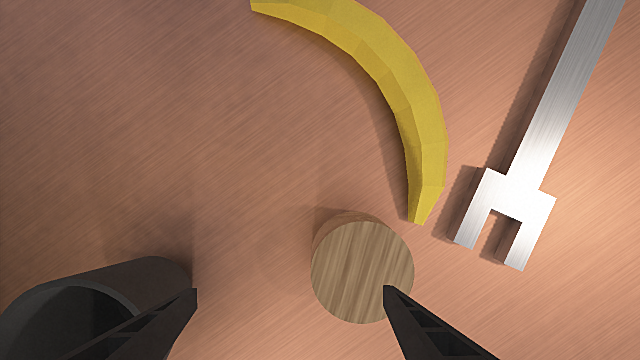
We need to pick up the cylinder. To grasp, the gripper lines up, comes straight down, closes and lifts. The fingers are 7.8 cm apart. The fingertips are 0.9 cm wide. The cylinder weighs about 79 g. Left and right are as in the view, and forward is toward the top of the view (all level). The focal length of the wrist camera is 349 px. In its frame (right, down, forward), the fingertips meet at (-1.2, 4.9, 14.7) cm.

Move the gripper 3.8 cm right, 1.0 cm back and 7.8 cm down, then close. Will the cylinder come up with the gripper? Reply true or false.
true

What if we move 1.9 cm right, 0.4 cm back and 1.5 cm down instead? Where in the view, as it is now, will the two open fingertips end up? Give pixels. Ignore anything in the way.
(248, 293) and (416, 290)

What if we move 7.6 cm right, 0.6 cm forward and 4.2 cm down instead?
(364, 255) and (506, 254)
